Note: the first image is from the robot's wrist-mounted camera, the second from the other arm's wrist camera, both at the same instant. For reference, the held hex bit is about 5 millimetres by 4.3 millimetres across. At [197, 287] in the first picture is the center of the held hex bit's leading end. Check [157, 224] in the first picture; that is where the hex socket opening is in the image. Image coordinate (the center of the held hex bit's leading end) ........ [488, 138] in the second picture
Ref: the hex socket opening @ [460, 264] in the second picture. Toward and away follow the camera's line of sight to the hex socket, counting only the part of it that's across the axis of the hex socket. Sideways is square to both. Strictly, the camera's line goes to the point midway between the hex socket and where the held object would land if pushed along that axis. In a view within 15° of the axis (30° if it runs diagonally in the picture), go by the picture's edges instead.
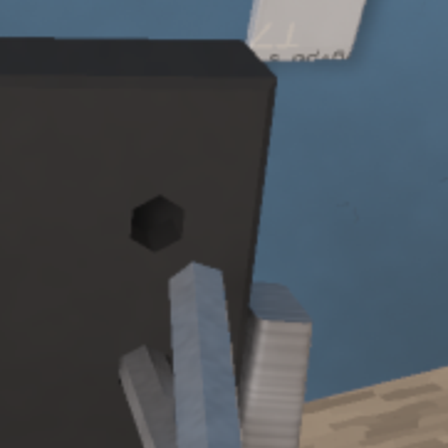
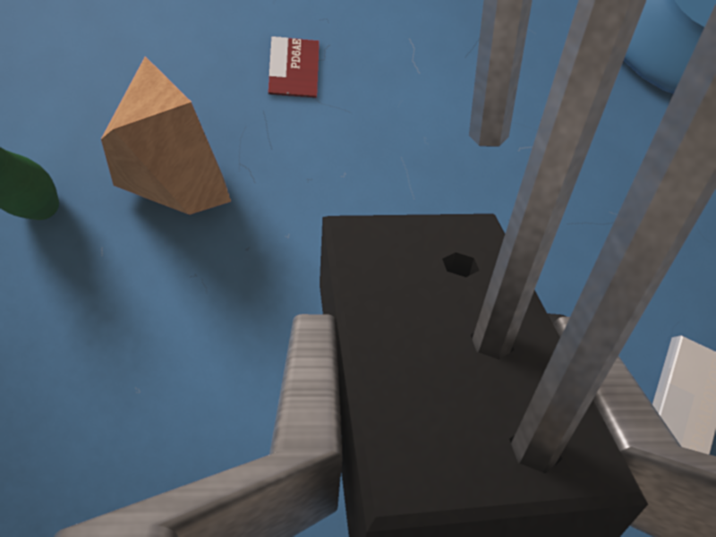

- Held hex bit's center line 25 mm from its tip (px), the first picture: [210, 443]
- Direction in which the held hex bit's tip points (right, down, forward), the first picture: [0.08, -0.57, 0.81]
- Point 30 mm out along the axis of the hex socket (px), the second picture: [512, 65]
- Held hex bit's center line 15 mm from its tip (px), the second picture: [505, 19]
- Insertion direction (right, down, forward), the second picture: [-0.08, 0.75, 0.65]
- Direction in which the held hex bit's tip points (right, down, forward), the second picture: [0.05, 0.68, 0.73]
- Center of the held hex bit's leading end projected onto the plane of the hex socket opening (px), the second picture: [457, 258]
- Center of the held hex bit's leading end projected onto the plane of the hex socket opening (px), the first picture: [158, 209]

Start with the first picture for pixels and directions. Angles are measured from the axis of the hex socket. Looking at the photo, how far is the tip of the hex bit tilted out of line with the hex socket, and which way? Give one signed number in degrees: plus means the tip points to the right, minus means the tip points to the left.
9°

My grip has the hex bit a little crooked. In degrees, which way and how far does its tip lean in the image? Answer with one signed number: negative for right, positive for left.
-9°

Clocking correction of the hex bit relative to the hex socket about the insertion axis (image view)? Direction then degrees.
CW 15 deg

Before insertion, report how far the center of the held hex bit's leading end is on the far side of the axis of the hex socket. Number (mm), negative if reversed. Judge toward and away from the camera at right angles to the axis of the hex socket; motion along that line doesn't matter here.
-1.3

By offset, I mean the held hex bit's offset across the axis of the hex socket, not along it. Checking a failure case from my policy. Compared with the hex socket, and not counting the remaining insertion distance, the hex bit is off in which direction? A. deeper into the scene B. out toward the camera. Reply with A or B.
B
